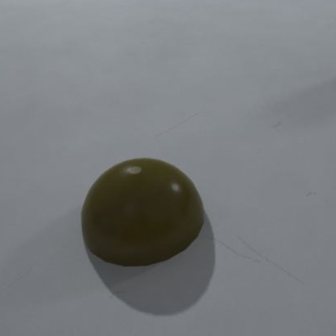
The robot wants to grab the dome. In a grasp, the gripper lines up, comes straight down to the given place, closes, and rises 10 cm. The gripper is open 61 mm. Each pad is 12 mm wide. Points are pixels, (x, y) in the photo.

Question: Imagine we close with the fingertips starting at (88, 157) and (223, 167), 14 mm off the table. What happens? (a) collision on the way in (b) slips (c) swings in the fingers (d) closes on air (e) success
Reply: b
